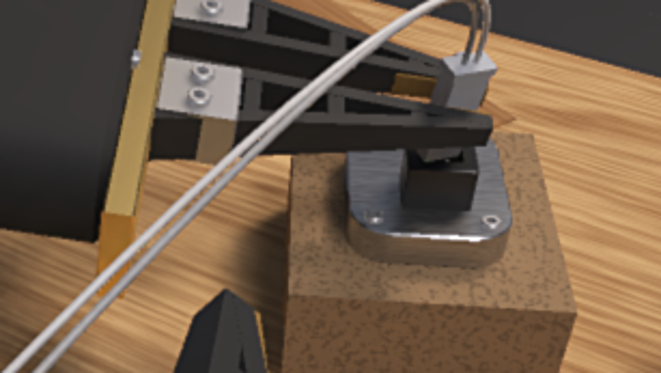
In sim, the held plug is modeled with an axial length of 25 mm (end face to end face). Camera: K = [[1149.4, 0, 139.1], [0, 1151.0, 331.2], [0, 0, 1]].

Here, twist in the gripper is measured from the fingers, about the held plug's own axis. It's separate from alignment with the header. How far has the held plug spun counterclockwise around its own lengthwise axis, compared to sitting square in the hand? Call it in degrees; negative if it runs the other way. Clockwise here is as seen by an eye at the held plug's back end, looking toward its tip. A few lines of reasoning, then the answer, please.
Across its tip, its midline runs from (418, 155) to (452, 148)
Square in the fingers, that would run from (416, 148) to (454, 154)
So it's rolled about 27° counterclockwise
Final answer: 27
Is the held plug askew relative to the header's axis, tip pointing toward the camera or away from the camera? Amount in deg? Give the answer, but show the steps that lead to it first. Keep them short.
If it were straight, the held plug would be seen about 58° from end-on
It's seen about 52° from end-on
Its back end leans 58 - 52 = 6° toward the camera, so its tip points away from the camera
Final answer: Away, 6°
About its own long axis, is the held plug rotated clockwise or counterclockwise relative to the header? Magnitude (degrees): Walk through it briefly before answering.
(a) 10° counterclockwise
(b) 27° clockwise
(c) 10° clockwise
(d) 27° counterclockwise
Across its tip, its midline runs from (418, 155) to (452, 148)
Matched to the header, that would run from (416, 148) to (454, 154)
So it's rolled about 27° counterclockwise
Final answer: d
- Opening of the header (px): (441, 154)
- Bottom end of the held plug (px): (435, 151)
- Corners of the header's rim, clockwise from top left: (419, 146), (462, 148), (464, 163), (421, 161)
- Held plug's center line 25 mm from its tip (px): (469, 63)
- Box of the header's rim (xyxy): [419, 146, 464, 163]
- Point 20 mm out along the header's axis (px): (456, 77)
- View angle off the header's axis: 58°
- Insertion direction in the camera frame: [0.02, 0.74, 0.67]
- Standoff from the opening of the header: 0.8 mm
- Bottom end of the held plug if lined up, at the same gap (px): (442, 151)
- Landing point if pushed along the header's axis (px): (435, 154)
